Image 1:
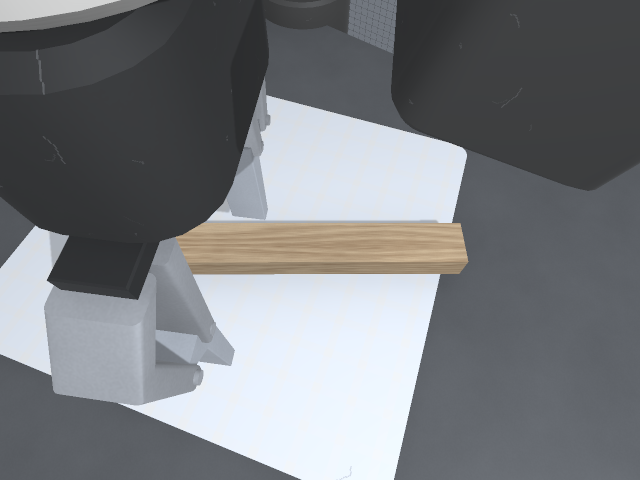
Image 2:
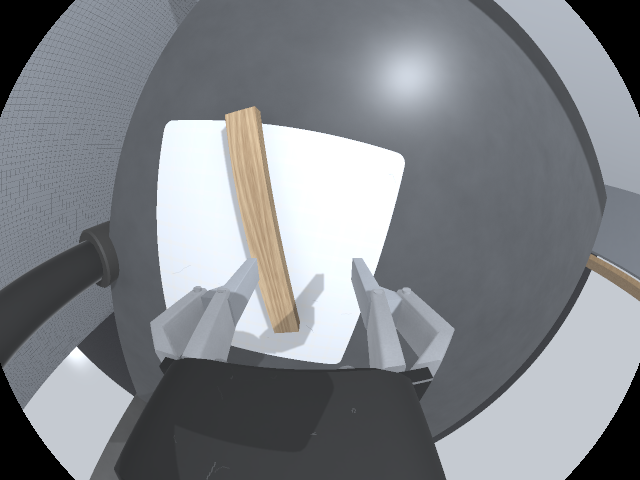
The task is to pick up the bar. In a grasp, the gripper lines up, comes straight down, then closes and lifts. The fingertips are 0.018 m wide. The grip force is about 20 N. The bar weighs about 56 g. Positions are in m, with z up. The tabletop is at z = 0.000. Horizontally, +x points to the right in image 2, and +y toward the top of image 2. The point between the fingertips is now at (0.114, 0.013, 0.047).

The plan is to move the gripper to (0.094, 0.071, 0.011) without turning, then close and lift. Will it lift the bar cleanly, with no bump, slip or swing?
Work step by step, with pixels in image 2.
Open fingertips: (241, 185) and (323, 182)
Their height above the table: 0.011 m
Way in: a finger hits the bar at (239, 196).
Answer: No
